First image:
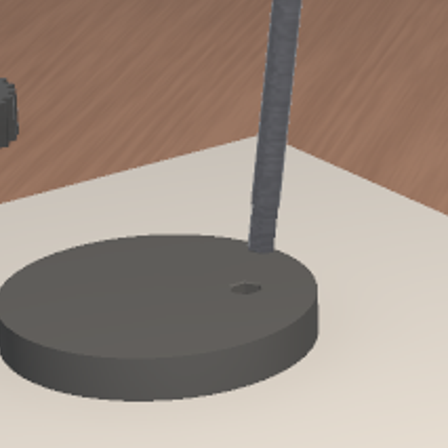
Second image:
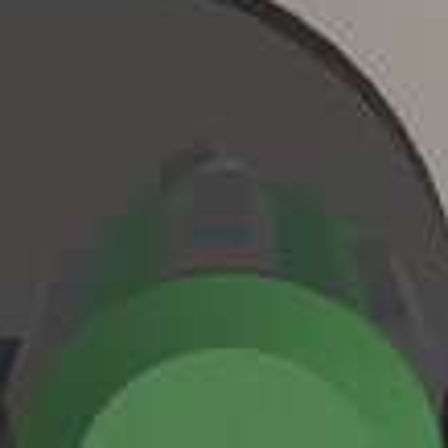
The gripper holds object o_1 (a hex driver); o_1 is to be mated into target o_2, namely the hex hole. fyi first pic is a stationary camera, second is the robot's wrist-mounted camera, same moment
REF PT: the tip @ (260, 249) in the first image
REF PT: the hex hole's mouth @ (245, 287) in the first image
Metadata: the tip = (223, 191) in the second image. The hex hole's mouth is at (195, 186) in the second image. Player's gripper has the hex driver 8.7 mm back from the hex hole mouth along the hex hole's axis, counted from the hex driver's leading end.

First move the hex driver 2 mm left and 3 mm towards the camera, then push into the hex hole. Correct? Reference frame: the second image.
No. That move goes the wrong way. Tilt the hex driver's tail end 9° away from the camera, pivoting on its tip. Shift the hex driver 2 mm left and 3 mm away from the camera. Then push it straight in.
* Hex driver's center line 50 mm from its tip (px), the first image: (285, 16)
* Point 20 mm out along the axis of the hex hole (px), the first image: (241, 198)
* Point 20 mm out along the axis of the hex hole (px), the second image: (184, 260)
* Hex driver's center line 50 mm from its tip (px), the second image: (225, 301)
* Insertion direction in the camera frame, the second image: [0.04, -0.31, 0.95]
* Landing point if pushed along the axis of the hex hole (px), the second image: (226, 161)
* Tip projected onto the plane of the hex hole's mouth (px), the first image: (261, 288)
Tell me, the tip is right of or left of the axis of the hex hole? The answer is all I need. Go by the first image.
Right
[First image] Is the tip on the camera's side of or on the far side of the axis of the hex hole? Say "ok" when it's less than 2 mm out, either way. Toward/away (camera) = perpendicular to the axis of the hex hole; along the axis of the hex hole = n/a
ok
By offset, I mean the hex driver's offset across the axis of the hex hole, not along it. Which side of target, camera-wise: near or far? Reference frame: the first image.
Near.
